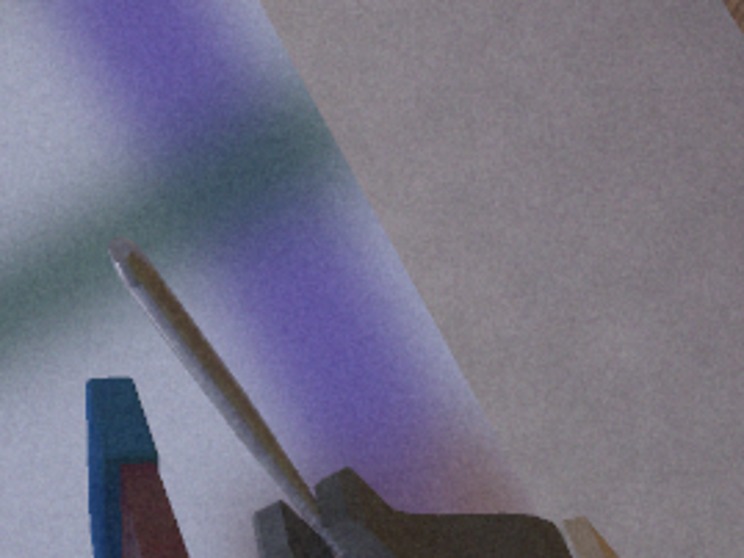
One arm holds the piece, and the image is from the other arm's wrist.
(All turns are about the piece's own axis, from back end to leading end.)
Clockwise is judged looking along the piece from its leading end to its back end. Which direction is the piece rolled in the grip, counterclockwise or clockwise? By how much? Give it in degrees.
counterclockwise, 14°
